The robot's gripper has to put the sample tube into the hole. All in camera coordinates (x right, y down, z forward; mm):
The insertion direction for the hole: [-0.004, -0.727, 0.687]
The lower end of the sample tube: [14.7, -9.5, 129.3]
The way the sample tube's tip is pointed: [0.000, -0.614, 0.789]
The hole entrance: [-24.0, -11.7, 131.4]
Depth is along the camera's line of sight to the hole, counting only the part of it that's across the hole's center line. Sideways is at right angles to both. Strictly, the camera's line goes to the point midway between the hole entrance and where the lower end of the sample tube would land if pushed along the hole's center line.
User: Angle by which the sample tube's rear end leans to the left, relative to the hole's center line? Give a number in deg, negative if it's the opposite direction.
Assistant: +1

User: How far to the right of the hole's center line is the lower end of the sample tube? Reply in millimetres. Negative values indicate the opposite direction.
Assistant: +38.7

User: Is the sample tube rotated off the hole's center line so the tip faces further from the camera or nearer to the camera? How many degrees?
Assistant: 9 degrees further
